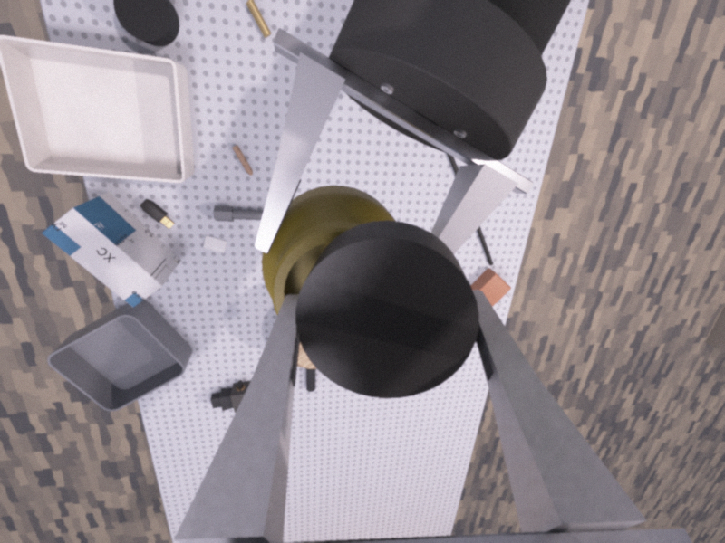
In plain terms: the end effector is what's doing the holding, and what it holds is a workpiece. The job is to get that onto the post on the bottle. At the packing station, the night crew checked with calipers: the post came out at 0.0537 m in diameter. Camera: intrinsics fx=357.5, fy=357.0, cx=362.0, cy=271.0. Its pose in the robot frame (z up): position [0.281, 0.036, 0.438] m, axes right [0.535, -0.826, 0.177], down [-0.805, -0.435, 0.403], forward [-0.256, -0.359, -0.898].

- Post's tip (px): x=340, y=294
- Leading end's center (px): x=386, y=296
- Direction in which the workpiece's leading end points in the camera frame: [0.07, -0.37, 0.93]
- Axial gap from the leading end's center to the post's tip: 6.9 mm
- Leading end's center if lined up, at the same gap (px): x=341, y=302
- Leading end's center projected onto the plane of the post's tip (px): x=383, y=289
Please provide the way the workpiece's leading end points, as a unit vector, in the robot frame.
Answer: [0.10, -0.23, -0.97]
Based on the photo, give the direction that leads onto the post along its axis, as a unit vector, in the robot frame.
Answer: [0.00, -0.09, -1.00]
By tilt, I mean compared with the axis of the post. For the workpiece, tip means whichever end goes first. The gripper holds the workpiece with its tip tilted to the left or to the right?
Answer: The tip is tilted to the right.
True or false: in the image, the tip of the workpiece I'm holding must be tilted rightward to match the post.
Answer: False
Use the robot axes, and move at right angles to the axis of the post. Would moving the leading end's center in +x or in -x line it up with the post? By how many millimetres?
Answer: -x, 10.7 mm
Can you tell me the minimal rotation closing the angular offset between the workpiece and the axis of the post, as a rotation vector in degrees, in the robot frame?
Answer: [8, 6, -1]
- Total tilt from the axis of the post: 10.2°
